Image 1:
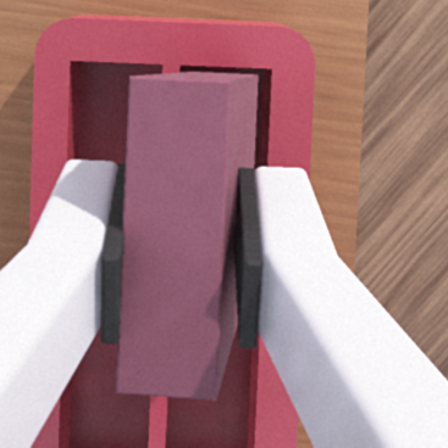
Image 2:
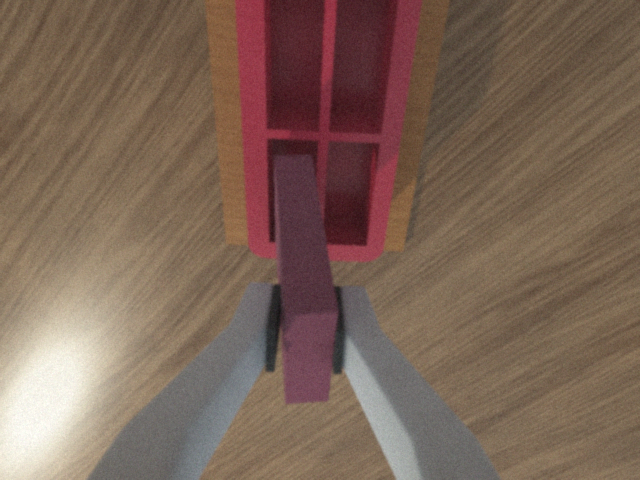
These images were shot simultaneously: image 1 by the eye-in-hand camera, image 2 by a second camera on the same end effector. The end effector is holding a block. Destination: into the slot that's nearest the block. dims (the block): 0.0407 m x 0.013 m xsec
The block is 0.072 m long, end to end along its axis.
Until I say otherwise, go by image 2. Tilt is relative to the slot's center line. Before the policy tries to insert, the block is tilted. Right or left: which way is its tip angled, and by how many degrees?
Left, 7 degrees
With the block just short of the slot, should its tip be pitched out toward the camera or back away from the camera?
Back away from the camera
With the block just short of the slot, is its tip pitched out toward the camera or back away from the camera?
Out toward the camera
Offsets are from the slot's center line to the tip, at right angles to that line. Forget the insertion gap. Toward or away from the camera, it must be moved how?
Toward the camera
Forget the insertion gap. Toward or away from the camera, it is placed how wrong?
Too far away from the camera
